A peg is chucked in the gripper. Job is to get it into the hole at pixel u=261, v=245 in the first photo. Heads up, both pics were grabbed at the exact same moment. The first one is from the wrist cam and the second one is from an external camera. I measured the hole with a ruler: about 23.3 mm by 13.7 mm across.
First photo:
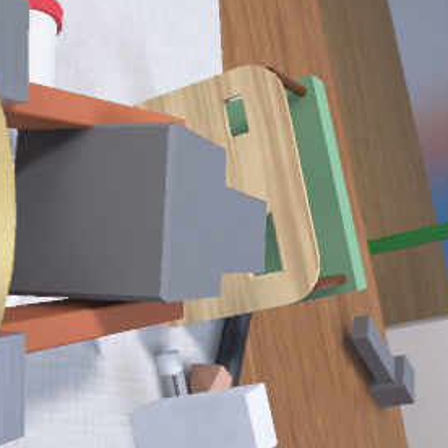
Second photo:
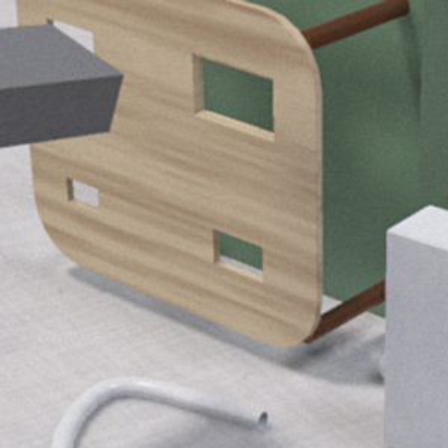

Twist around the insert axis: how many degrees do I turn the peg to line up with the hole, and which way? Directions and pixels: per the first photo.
14°, counterclockwise
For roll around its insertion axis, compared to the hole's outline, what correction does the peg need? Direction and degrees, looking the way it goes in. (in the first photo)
Counterclockwise 14°
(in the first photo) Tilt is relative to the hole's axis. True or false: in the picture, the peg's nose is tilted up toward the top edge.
False
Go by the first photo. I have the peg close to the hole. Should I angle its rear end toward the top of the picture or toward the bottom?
Bottom
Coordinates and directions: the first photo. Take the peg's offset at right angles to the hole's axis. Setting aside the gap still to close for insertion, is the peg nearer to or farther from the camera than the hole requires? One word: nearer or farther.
nearer
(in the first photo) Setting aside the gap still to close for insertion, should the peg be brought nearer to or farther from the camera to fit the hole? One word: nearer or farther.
farther
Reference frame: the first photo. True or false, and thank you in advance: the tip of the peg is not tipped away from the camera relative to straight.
False
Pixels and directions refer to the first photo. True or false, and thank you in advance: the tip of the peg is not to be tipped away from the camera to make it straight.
True
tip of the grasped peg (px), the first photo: (245, 236)
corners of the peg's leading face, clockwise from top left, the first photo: (227, 201), (266, 201), (264, 272), (224, 271)
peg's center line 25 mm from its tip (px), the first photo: (218, 231)
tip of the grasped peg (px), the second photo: (80, 77)
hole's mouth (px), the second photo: (232, 97)
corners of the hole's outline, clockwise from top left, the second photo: (195, 57), (270, 80), (271, 137), (197, 112)
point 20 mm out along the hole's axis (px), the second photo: (171, 120)
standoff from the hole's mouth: 45 mm
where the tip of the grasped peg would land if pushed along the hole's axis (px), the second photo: (231, 25)
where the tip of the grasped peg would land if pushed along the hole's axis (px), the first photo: (299, 236)
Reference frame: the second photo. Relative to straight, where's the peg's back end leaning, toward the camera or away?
It's leaning toward the camera.
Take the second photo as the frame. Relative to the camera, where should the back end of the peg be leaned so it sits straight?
Away from the camera
